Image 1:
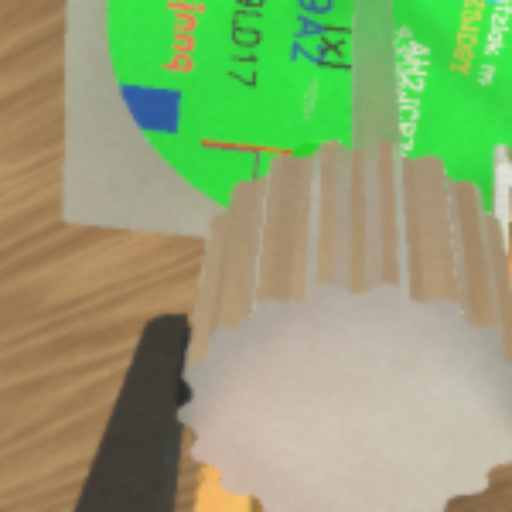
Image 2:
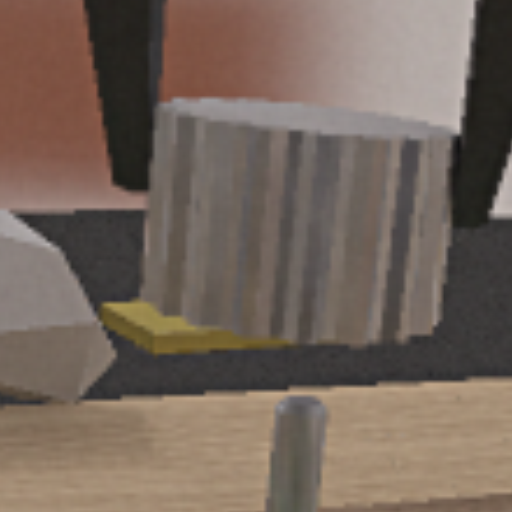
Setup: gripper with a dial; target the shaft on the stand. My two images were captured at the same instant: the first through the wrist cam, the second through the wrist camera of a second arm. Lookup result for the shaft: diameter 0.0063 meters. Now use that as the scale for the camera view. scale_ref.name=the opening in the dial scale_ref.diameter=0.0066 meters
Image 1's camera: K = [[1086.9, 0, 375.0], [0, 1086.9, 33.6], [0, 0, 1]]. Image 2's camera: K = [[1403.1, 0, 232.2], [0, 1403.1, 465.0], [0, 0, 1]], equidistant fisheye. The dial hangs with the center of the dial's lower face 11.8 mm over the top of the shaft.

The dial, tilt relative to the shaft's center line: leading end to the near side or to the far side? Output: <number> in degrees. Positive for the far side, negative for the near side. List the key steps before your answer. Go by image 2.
If it were straight, the dial would be seen about 77° from end-on
It's seen about 77° from end-on
Its rear end leans 77 - 77 = 0°
So: 0
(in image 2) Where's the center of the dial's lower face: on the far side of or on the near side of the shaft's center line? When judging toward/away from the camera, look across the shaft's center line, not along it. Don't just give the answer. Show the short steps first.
Image 2: leading end at (288, 305), shaft at (303, 399)
Image 1: leading end at (355, 262), shaft at (377, 178)
Let g be the gap along the axis, d the offset away from image 2's camera, and s the offset to the right in image 2
s ≈ -2.8 mm
In image 2 it looks 10.6 mm out along the axis: 0.96 g + 0.29 d = 10.6
In image 1 it looks 9.4 mm out along the axis: 0.61 g - 0.79 d - 0.01 s = 9.4
Solving: g = 11.9 mm, d = -2.7 mm
So: Near side
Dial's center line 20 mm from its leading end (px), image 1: (355, 402)
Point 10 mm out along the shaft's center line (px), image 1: (378, 232)
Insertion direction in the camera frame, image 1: [-0.02, -0.50, 0.87]
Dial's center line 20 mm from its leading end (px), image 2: (306, 130)
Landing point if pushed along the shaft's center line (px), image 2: (278, 404)
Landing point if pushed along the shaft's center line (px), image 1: (355, 196)
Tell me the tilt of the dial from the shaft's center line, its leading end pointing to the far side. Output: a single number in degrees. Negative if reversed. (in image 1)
0
